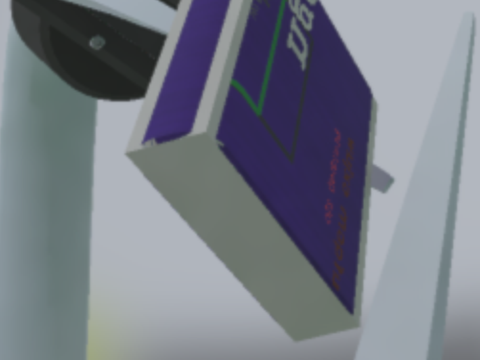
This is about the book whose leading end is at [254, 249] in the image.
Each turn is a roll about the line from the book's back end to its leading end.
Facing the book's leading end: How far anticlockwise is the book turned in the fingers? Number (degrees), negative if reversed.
-19

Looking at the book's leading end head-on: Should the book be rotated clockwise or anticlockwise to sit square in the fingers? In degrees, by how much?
19 degrees anticlockwise

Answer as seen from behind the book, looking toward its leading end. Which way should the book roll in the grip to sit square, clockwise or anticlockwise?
clockwise
